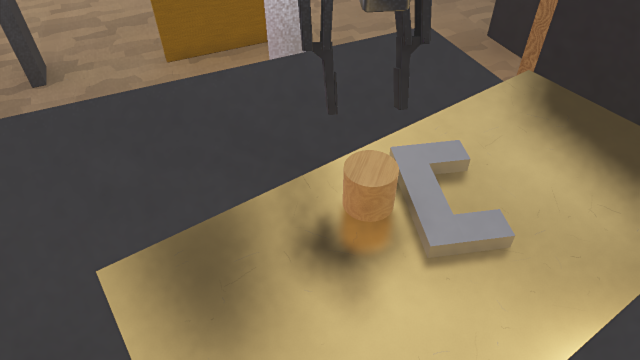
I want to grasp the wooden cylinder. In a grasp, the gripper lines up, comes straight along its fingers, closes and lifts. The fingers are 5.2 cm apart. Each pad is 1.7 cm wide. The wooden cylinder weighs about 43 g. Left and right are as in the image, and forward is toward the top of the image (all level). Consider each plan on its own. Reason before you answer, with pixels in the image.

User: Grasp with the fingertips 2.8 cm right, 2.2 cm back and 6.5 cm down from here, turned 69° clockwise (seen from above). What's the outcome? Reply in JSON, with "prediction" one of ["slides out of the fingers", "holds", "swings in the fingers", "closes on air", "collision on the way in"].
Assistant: Open fingertips: (379, 165) and (411, 200)
Their height above the table: 0.6 cm
Way in: a finger hits the U-shaped steel part at (430, 193).
Answer: {"prediction": "collision on the way in"}

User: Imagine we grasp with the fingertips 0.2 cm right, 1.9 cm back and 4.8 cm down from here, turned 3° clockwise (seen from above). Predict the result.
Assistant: Open fingertips: (338, 167) and (395, 165)
Their height above the table: 2.3 cm
Way in: clear.
The fingers overlap it by 1.8 cm from their tips.
They meet a corner or a slope.
That's too steep for friction to hold.
Answer: It slips out as the fingers close.

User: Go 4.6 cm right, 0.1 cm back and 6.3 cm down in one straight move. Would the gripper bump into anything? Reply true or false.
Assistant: Path of the gripper's tip: (366, 110) to (411, 164)
Height above the table: 7.1 cm to 0.8 cm
After 6.6 cm, a finger hits the U-shaped steel part at (436, 151).
Answer: true

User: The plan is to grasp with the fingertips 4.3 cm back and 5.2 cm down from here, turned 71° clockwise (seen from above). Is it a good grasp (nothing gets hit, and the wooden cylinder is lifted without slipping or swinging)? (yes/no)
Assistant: Open fingertips: (352, 169) and (382, 207)
Their height above the table: 1.9 cm
Way in: clear.
The fingers overlap it by 2.9 cm from their tips.
Width at the pads: 4.5 cm
Once gripped, the pads press on it head-on.
Weight: about 43 g
Center of mass: (369, 185)
The pads can hold that.
Answer: yes

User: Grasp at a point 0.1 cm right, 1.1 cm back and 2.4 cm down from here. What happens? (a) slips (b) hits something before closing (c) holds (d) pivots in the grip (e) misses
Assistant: Open fingertips: (338, 143) and (396, 138)
Their height above the table: 4.7 cm
Way in: clear.
Between the pads: nothing. They close 0.7 cm short of it.
Answer: e
